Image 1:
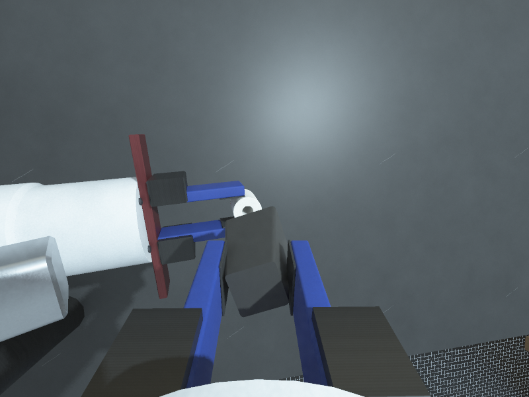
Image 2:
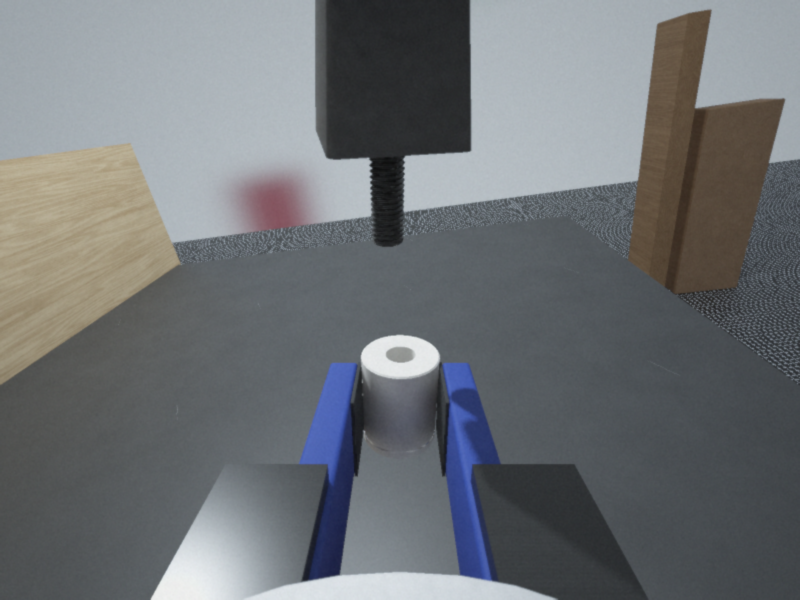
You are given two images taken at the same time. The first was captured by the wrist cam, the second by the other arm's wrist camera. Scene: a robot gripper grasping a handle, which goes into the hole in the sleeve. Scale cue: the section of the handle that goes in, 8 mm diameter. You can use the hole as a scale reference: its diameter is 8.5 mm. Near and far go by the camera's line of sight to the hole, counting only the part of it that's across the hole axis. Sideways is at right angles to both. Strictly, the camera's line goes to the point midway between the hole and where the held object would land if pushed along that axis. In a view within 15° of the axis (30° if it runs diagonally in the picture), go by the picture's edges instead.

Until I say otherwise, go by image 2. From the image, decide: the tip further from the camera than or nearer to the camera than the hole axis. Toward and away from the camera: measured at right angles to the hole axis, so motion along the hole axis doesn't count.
Further
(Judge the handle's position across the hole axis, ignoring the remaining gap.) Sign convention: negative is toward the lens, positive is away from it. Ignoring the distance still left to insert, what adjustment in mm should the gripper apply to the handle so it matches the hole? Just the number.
-2.0
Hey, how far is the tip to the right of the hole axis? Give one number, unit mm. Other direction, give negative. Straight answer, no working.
-3.7
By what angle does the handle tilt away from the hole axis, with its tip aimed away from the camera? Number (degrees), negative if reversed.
10
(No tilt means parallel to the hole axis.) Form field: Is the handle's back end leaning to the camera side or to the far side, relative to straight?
The back end leans 10° to the camera side.
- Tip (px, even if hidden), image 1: [257, 221]
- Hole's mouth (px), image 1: [247, 211]
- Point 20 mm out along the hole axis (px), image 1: [252, 220]
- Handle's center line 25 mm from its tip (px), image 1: [257, 237]
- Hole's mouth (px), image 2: [400, 354]
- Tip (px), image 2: [387, 240]
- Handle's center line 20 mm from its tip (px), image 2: [387, 156]
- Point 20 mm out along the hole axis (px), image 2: [401, 287]
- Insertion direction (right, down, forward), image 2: [-0.01, 0.91, 0.42]
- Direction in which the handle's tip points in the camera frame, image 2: [-0.01, 0.82, 0.57]
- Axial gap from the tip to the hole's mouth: 31.6 mm
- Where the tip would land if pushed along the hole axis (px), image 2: [387, 350]
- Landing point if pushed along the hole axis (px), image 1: [250, 206]
